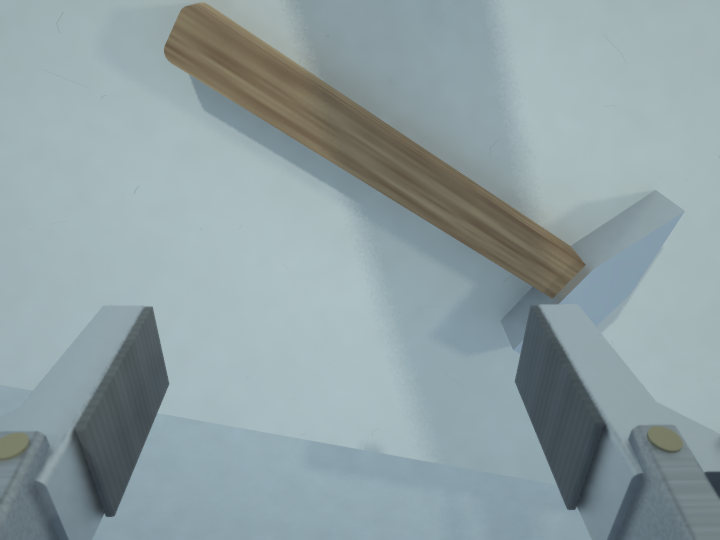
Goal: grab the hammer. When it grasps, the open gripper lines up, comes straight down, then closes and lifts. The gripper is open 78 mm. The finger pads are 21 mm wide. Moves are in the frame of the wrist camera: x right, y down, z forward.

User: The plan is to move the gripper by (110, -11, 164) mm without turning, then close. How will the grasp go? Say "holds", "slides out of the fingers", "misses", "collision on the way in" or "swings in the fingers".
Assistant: holds

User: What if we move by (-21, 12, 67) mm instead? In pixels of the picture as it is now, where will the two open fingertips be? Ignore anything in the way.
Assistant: (174, 352) and (403, 351)

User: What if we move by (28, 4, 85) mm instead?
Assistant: (321, 325) and (527, 324)

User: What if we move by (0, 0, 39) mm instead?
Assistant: (212, 326) and (481, 325)

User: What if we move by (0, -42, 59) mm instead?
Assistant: (229, 192) and (467, 192)

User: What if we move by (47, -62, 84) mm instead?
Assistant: (370, 146) and (576, 148)

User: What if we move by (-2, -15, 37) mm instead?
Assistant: (204, 274) and (476, 274)

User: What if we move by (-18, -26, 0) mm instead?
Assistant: (77, 226) and (438, 227)
